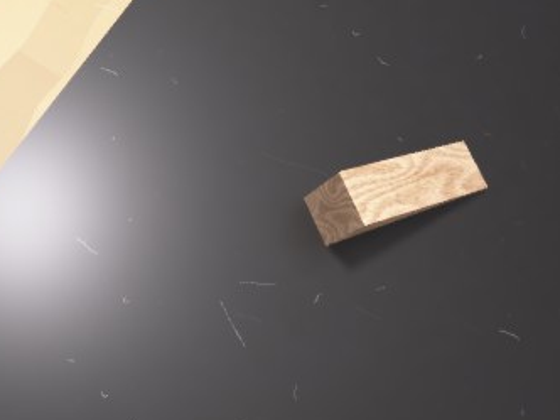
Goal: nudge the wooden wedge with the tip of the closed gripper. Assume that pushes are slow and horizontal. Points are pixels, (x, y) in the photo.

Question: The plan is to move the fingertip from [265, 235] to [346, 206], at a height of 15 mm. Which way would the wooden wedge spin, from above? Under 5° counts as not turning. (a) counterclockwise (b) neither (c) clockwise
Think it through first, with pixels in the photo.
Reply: In the photo, it goes mostly right.
The center of mass is at [385, 193]. Projected to the push's height, it's at [390, 190].
The push's line passes through the center of mass.
Pushing right, through the center of mass, slides it with almost no turn.
Answer: b
